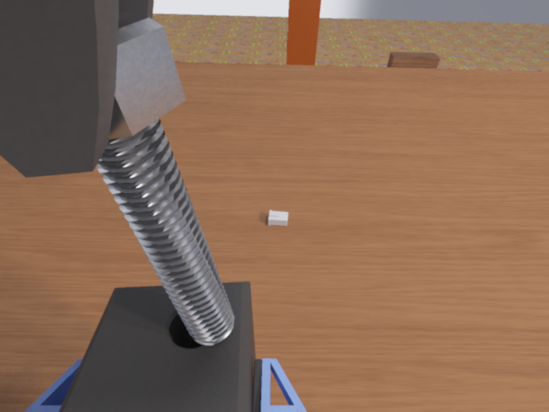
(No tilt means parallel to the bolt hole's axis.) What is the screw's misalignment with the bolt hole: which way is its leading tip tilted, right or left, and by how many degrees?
Right, 8 degrees
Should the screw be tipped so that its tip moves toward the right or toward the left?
Its tip should move toward the left.
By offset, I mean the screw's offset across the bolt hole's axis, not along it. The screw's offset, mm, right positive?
5 mm
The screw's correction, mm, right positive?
-5 mm
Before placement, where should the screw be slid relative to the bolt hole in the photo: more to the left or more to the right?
It should be slid more to the left.
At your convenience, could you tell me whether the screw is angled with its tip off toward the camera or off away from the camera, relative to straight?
Away
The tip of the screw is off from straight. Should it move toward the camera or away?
toward
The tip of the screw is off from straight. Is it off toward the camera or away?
away
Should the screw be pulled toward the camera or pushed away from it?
pushed
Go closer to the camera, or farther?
Farther.
